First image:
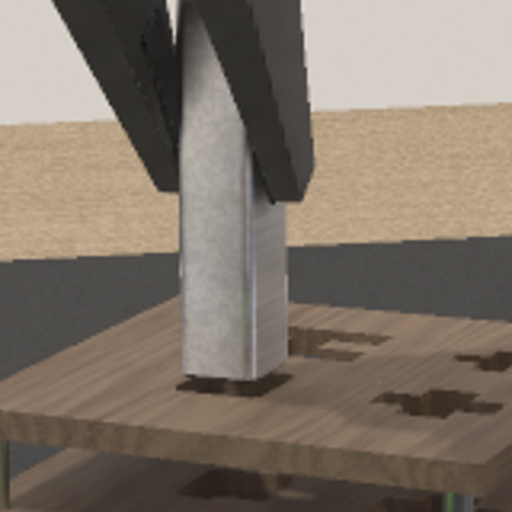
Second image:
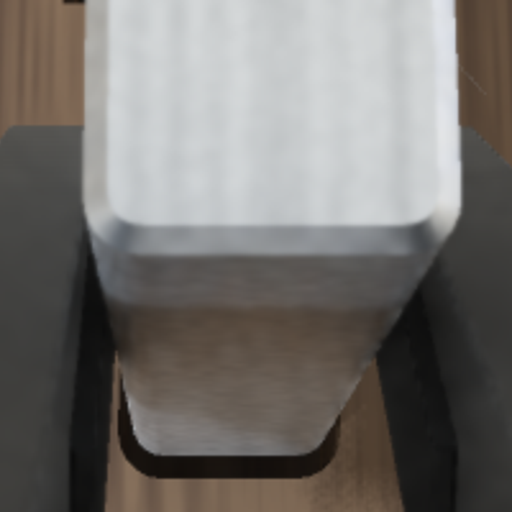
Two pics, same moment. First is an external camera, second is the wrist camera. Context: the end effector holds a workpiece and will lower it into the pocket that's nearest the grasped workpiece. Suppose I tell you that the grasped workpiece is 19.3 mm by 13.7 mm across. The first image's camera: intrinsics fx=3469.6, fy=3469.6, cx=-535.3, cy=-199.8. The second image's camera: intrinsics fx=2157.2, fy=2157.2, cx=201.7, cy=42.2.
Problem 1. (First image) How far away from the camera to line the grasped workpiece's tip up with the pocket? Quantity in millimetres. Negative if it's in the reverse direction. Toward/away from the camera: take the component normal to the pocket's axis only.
-0.3
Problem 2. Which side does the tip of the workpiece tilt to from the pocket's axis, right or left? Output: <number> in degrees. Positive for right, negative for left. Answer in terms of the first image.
0
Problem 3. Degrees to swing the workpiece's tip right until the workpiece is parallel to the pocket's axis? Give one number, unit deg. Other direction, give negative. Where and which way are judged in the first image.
0
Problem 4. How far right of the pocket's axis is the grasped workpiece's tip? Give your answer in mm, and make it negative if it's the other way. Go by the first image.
0.1
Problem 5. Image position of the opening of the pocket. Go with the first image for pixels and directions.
(234, 382)
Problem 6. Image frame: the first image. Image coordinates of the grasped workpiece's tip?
(235, 371)
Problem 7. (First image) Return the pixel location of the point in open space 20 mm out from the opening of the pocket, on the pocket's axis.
(233, 268)
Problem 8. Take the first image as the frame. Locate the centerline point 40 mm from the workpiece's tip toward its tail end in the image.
(232, 144)
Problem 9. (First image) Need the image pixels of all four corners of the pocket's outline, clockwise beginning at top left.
(168, 389), (213, 365), (299, 374), (257, 399)
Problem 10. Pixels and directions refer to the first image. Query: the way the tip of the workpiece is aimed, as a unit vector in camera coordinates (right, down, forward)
[0.03, 1.00, 0.05]
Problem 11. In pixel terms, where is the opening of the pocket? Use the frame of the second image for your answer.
(228, 327)
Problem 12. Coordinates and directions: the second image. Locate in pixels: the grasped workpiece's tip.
(229, 319)
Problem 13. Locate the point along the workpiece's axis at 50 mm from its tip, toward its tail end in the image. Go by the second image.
(249, 164)
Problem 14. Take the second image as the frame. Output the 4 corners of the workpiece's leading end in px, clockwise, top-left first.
(147, 200), (310, 200), (313, 443), (146, 443)
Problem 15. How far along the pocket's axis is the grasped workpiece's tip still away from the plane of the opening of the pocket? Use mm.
1.9 mm
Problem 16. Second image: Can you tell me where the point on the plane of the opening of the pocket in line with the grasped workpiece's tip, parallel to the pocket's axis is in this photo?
(228, 323)
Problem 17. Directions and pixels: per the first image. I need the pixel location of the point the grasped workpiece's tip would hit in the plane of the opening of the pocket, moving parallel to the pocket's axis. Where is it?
(235, 381)
